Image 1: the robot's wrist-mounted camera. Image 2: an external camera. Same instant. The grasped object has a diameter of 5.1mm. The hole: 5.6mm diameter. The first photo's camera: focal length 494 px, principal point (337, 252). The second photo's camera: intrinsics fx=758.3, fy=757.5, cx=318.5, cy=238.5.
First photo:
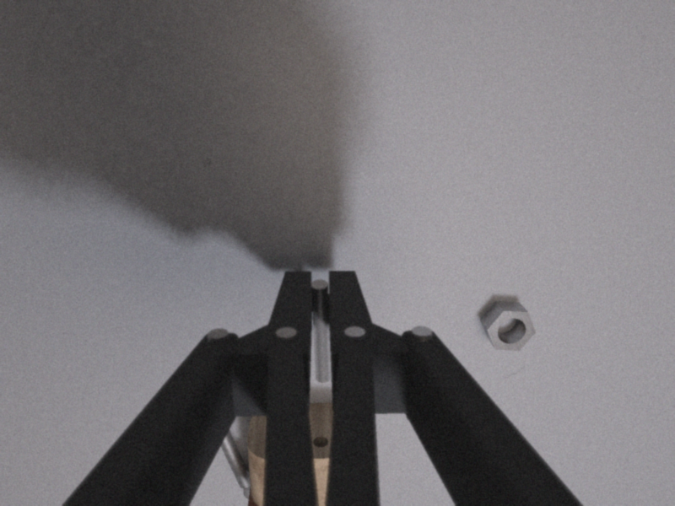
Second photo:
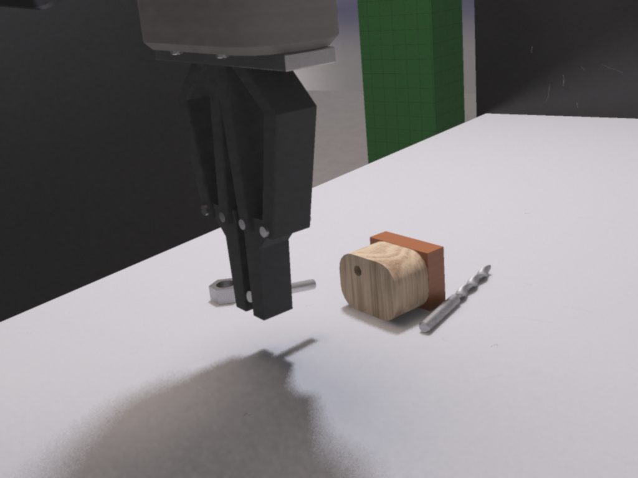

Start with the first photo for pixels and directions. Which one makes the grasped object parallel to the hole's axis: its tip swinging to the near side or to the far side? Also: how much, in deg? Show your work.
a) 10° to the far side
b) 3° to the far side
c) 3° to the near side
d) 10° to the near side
If it were straight, the grasped object would be seen about 56° from end-on
It's seen about 46° from end-on
Its rear end leans 56 - 46 = 10° to the near side, so its tip points to the far side
=> d
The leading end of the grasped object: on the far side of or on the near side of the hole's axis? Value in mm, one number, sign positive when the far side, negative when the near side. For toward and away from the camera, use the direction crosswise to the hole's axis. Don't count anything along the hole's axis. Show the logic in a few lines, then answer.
The first photo: tip at (323, 377), hole at (320, 441)
The second photo: tip at (312, 284), hole at (357, 270)
Let g be the gap along the axis, d the offset away from the first photo's camera, and s the offset to the right in the first photo
s ≈ 1.0 mm
In the first photo it looks 20.0 mm out along the axis: 0.76 g + 0.65 d = 20.0
In the second photo it looks -2.1 mm across the axis (down is positive): 0.87 d - 0.49 s = -2.1
Solving: g = 27.9 mm, d = -1.9 mm
=> -1.9
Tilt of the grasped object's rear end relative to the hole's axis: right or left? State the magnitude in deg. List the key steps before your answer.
Tip at (323, 377)
30 mm back along its center line: (320, 303)
If it were straight, that would be at (322, 295)
The difference has a component of 2.5 px left
At about 3.25 px/mm, that's 2.5 / 3.25 = 0.8 mm
Its rear end leans asin(0.8 / 30) = 2° that way, so its tip points right
=> left, 2°
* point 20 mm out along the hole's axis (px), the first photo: (320, 394)
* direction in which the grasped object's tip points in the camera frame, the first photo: [0.01, 0.87, 0.50]
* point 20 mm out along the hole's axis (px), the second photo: (327, 283)
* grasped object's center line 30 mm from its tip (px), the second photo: (262, 294)
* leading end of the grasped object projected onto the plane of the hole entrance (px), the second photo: (356, 266)
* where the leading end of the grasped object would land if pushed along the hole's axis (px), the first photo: (323, 445)
